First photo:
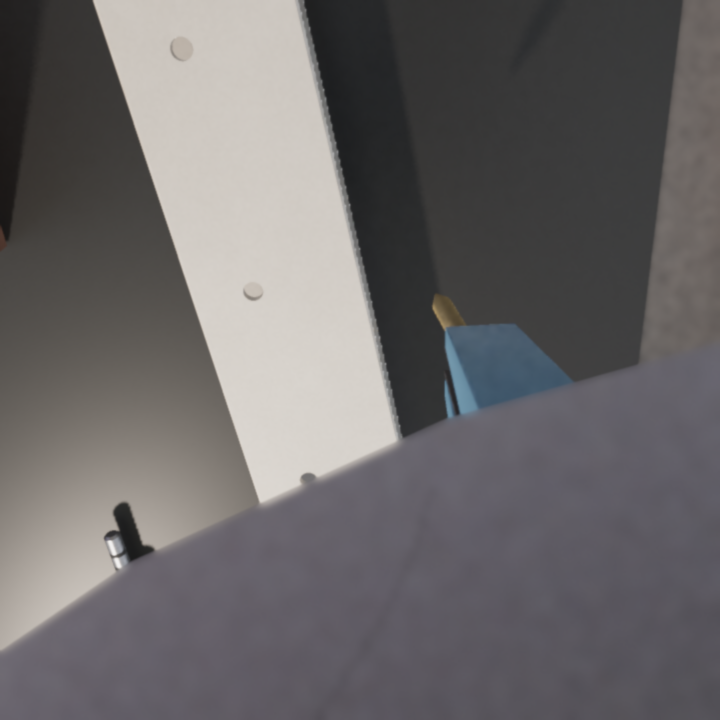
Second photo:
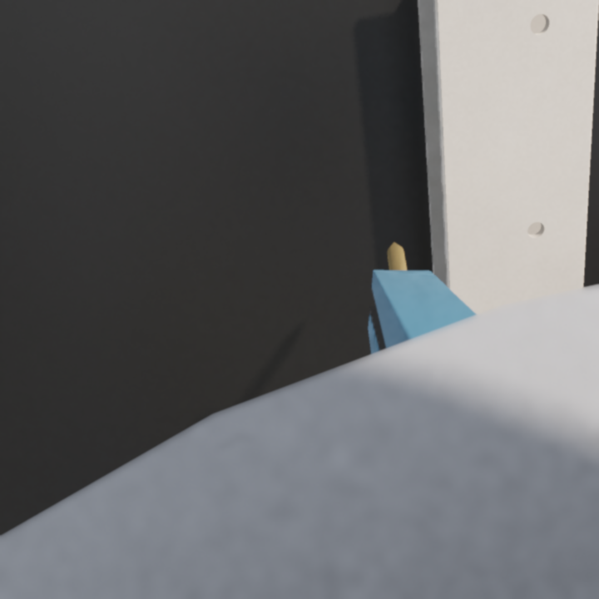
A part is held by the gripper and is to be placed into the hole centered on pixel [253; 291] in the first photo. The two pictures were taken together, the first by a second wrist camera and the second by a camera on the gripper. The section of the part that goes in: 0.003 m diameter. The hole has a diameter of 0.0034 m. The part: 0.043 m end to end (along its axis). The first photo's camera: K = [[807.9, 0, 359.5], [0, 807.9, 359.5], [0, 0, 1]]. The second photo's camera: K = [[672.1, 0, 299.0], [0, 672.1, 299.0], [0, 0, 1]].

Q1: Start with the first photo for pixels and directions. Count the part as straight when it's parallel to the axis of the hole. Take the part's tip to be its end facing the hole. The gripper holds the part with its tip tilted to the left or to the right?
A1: The tip is tilted to the left.
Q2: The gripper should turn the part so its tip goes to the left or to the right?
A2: So the tip goes to the right.
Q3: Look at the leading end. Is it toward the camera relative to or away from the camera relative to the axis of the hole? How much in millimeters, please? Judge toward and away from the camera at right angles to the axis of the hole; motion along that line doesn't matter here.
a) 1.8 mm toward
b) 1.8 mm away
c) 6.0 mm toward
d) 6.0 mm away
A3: a
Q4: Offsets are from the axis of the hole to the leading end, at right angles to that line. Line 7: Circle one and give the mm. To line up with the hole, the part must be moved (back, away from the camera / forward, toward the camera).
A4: Back, away from the camera, 1.8 mm
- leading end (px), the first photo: (436, 294)
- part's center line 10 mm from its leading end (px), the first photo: (450, 319)
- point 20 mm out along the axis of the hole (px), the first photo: (240, 342)
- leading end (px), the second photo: (394, 243)
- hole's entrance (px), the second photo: (536, 230)
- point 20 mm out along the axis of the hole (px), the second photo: (575, 270)
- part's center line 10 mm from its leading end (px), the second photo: (397, 264)
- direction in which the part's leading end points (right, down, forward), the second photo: [0.07, -0.44, 0.89]
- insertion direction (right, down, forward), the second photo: [-0.03, -0.44, 0.90]
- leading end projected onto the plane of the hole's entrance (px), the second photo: (388, 230)
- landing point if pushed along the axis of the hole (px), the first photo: (431, 278)
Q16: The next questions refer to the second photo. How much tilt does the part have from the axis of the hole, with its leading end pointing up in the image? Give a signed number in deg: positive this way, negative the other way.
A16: 0
